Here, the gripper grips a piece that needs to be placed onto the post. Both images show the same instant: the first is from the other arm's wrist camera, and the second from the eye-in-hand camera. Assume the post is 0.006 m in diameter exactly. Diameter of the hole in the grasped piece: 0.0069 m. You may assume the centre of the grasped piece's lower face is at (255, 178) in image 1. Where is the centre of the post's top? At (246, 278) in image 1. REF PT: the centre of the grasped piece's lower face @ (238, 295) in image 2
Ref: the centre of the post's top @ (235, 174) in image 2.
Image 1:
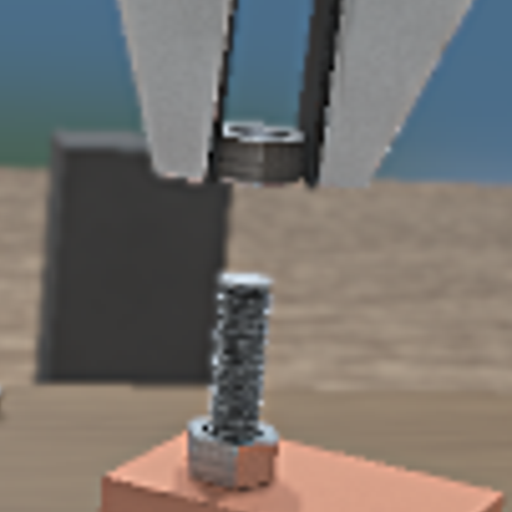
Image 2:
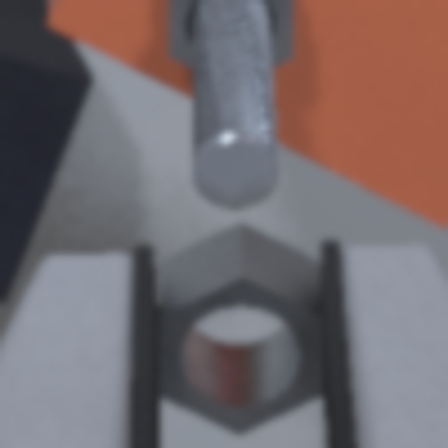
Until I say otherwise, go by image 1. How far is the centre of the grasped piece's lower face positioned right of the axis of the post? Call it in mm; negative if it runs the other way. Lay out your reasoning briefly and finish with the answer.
Leading end at (255, 178), post at (246, 278)
Gap along the axis ≈ 11.5 mm
Pushed straight on, it lands at (246, 278)
Its miss has a component of 0.1 px left
Scale that way ≈ 9.04 px/mm
Offset = 0.1 / 9.04 = 0.0 mm
Answer: 0.0

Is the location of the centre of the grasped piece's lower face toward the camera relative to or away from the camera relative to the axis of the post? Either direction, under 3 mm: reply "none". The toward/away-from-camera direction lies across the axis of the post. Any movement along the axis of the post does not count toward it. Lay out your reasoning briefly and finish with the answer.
Image 1: leading end at (255, 178), post at (246, 278)
Image 2: leading end at (238, 295), post at (235, 174)
Let g be the gap along the axis, d the offset away from image 1's camera, and s the offset to the right in image 1
s ≈ 0.0 mm
In image 1 it looks 11.1 mm out along the axis: 0.97 g + 0.24 d = 11.1
In image 2 it looks 6.9 mm out along the axis: 0.6 g - 0.79 d + 0.12 s = 6.9
Solving: g = 11.5 mm, d = 0.0 mm
Answer: none

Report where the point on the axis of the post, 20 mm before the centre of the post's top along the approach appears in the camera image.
(261, 102)

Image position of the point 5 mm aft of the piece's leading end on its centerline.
(259, 133)

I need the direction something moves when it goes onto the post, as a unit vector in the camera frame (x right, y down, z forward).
[-0.07, 0.99, 0.15]

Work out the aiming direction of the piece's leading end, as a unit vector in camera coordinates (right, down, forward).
[-0.07, 0.99, 0.16]

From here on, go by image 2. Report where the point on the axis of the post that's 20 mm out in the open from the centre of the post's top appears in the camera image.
(242, 402)

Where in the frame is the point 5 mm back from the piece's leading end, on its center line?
(240, 356)

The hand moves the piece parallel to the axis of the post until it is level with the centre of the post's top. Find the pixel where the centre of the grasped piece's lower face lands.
(235, 174)
